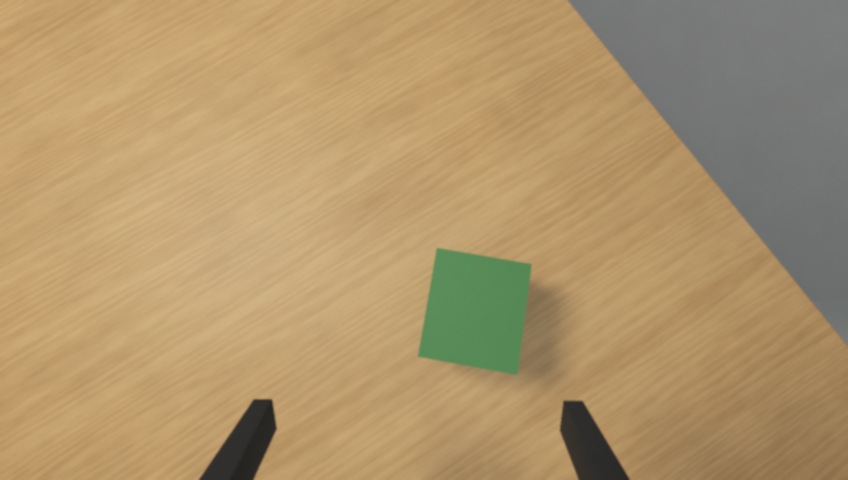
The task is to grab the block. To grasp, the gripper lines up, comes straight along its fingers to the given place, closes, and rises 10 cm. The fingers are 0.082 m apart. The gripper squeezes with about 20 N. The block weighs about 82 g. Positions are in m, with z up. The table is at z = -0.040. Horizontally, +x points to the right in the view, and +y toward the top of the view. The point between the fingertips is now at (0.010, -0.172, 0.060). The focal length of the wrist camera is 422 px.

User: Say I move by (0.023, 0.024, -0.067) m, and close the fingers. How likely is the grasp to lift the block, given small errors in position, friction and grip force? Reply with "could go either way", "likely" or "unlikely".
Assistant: likely
